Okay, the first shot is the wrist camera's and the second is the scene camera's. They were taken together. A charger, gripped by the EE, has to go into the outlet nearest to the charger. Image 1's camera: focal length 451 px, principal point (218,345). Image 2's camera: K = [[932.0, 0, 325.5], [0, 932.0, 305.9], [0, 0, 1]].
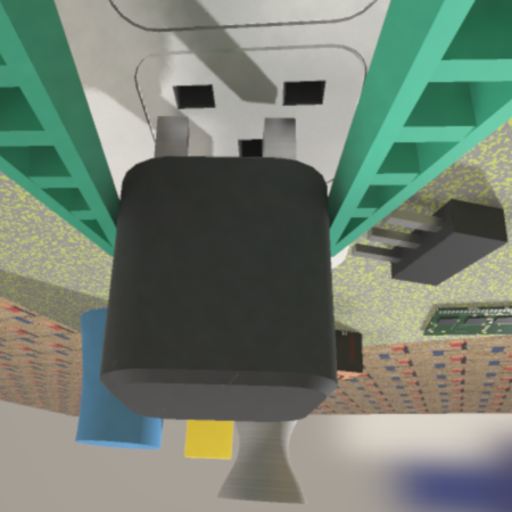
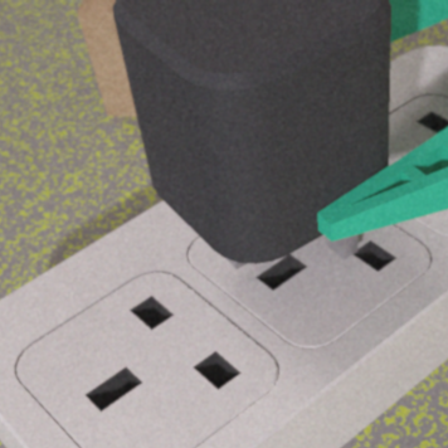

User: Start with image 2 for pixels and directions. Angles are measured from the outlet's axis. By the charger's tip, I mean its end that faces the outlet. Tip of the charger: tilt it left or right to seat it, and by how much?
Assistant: Right by 2°
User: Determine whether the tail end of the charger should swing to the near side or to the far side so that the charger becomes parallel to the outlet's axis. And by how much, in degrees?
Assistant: 1° to the far side
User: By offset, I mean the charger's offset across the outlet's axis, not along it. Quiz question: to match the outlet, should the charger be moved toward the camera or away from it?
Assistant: Toward it
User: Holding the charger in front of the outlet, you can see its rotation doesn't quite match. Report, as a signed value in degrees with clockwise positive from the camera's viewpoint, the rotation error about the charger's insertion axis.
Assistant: +5 degrees
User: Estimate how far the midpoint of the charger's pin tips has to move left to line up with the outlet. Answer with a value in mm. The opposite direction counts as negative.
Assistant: -6.4
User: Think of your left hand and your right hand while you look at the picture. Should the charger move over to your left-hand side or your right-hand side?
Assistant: It should move over to the right-hand side.
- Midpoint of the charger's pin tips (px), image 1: (226,154)
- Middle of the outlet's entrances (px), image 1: (250,130)
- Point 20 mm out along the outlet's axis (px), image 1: (245,208)
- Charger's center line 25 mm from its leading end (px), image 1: (223,251)
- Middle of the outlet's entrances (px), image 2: (307,254)
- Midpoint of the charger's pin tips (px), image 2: (275,241)
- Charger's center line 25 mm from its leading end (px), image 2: (266,150)
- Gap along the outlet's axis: 3.0 mm
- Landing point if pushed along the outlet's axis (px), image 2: (277,251)
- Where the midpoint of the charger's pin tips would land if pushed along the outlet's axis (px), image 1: (226,144)
